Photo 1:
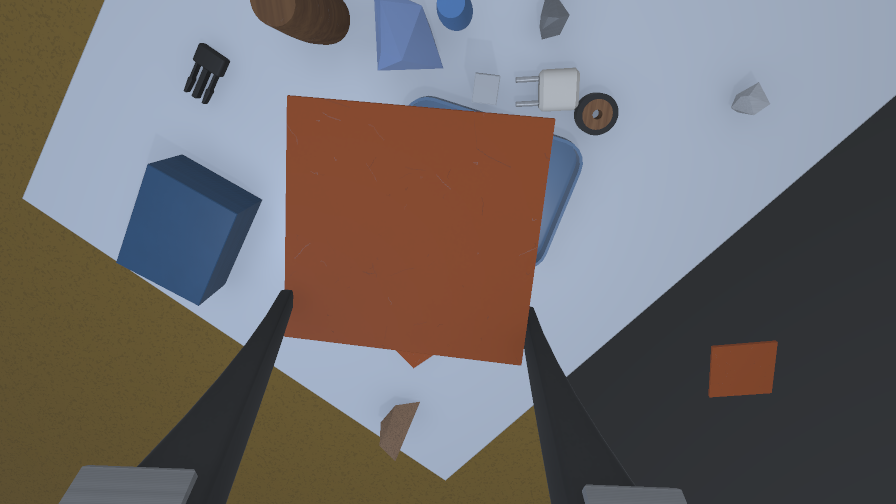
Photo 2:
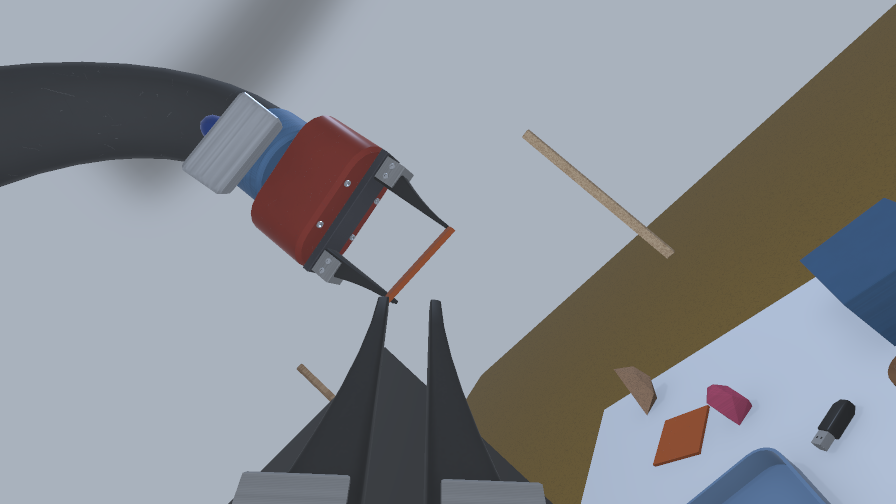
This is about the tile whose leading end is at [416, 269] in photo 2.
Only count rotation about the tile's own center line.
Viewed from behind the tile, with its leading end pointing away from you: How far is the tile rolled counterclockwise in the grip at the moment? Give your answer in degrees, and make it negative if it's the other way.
8
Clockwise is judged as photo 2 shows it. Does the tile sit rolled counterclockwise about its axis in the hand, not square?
no
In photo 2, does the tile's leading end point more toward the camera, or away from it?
toward
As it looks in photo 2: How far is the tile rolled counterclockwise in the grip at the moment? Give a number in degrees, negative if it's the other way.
-8
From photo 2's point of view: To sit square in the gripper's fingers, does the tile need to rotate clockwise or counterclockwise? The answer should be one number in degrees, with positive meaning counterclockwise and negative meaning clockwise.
8
